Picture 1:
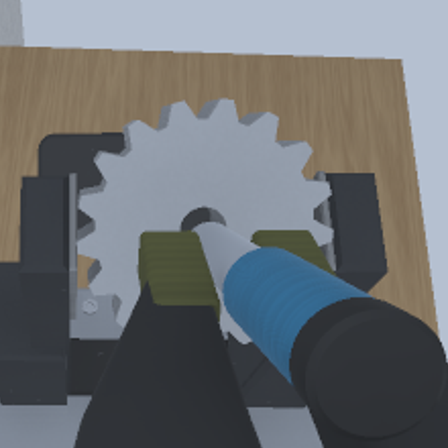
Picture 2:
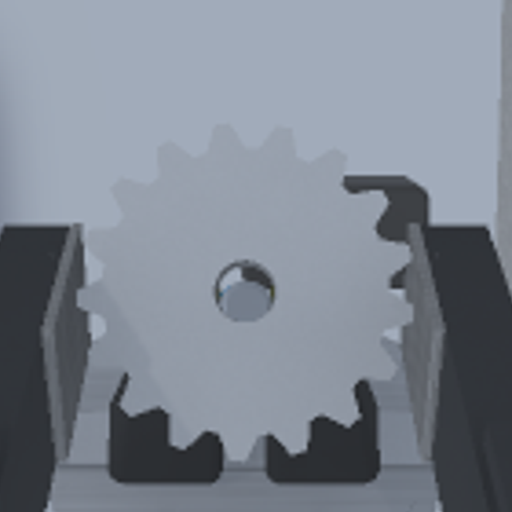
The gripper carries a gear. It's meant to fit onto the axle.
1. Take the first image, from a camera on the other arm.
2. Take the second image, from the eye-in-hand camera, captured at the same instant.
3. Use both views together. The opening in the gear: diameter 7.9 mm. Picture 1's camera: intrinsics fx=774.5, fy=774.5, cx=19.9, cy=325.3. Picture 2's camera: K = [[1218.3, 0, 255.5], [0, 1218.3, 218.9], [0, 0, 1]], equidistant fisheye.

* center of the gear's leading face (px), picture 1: (203, 230)
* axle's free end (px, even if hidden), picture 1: (208, 244)
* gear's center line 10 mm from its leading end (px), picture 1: (194, 223)
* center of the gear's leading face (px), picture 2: (246, 294)
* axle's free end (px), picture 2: (246, 306)
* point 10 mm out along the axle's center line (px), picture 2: (246, 305)
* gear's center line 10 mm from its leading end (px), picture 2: (245, 292)
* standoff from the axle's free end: 0.56 cm
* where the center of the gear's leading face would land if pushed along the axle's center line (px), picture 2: (246, 295)
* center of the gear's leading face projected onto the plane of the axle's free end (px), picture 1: (209, 234)
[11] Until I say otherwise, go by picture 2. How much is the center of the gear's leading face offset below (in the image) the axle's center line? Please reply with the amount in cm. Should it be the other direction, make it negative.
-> -0.16
